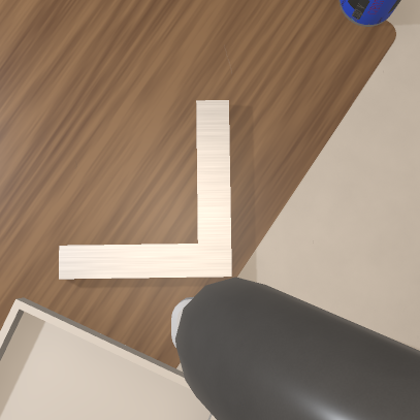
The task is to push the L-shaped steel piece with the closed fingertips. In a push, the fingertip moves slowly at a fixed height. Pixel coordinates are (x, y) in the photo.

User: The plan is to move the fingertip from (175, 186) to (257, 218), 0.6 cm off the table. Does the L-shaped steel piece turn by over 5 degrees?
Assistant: Yes.
